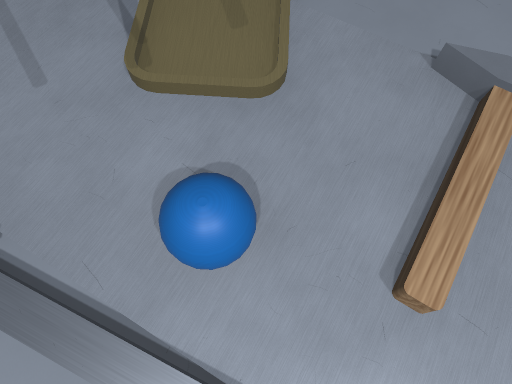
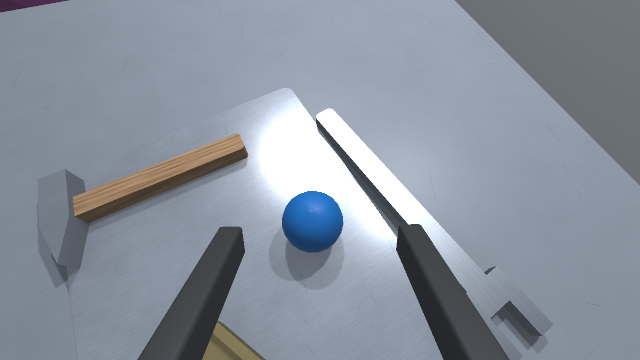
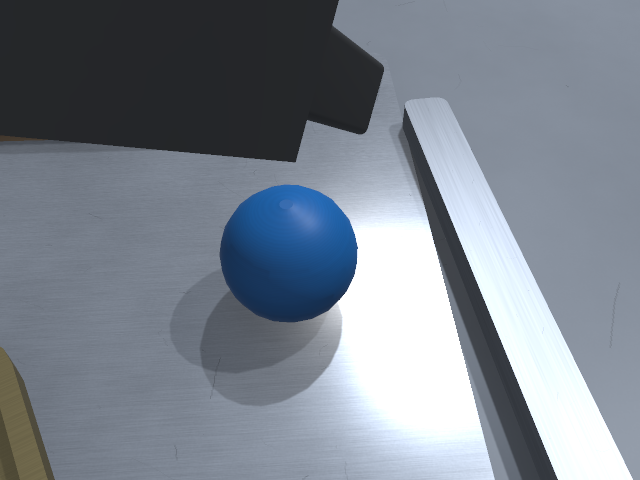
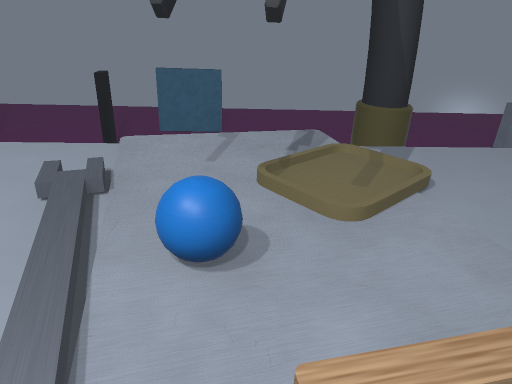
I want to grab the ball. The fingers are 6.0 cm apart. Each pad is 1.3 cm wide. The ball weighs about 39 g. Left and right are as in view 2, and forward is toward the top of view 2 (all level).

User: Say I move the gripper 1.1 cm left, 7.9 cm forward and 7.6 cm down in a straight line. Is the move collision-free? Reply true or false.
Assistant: true
